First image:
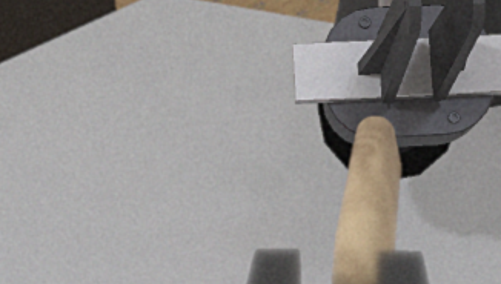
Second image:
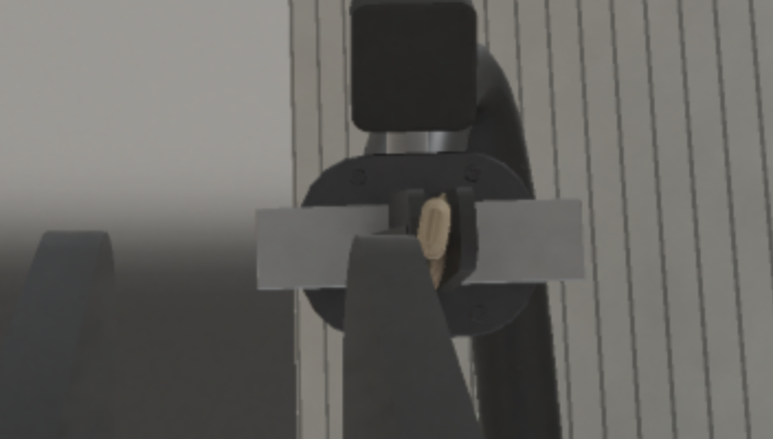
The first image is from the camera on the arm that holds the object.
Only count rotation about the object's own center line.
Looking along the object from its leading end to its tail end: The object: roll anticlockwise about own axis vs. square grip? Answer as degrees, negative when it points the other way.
-12

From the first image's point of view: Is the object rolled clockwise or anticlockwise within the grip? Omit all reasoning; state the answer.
Anticlockwise

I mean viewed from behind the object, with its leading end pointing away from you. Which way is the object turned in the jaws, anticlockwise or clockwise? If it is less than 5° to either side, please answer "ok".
Anticlockwise

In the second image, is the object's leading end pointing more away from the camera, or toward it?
Toward
